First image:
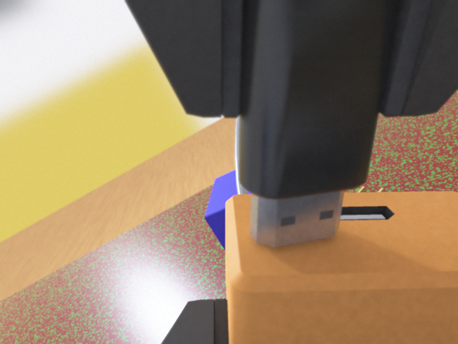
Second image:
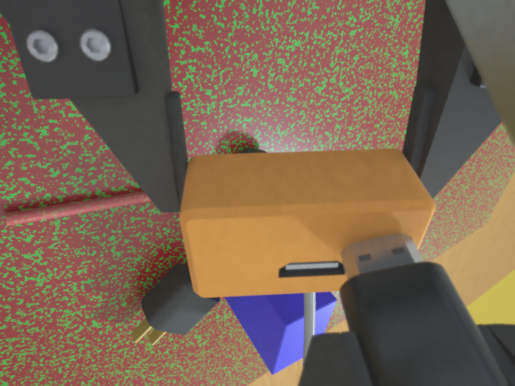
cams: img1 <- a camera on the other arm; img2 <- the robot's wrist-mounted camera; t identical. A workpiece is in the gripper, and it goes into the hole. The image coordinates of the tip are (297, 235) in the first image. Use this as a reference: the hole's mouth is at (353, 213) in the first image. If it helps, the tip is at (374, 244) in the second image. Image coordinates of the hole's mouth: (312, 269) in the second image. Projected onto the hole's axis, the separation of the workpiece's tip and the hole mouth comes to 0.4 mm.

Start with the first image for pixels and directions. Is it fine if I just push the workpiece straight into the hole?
Not yet. Roll the workpiece 15° clockwise, as seen from its rear end. Shift the workpiece 8.2 mm right and 11.2 mm away from the camera. Then push it straight in.
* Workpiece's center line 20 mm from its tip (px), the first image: (309, 104)
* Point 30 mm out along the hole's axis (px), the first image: (383, 27)
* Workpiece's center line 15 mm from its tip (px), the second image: (402, 312)
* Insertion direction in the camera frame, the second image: [-0.05, -0.64, 0.77]
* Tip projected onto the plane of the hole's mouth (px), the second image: (374, 243)
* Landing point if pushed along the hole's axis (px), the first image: (297, 237)
